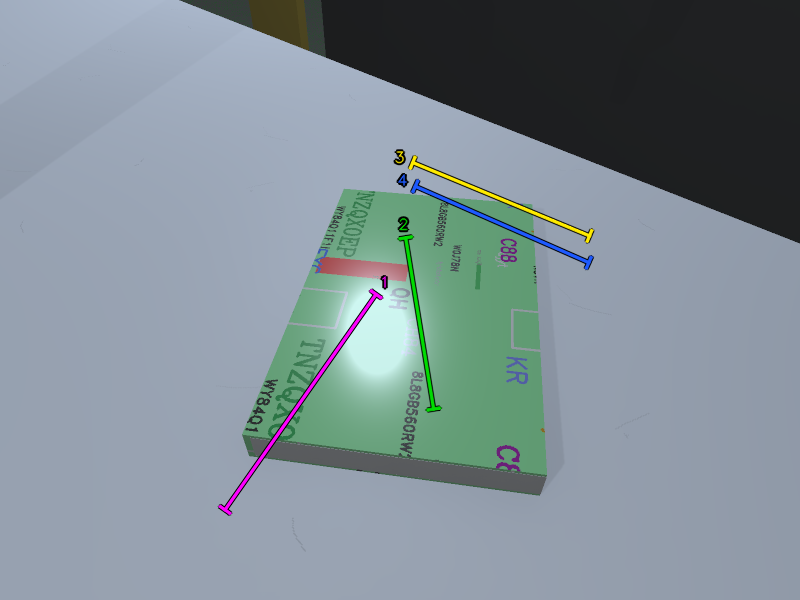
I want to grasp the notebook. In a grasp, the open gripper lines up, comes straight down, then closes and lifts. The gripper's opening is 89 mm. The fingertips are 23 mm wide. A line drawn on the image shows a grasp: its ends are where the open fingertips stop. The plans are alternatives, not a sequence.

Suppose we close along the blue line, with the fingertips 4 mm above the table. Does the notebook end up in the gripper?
No.

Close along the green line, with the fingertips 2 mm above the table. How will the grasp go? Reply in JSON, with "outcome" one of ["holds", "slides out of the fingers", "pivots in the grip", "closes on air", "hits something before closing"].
{"outcome": "hits something before closing"}

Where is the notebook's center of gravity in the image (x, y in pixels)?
[418, 305]
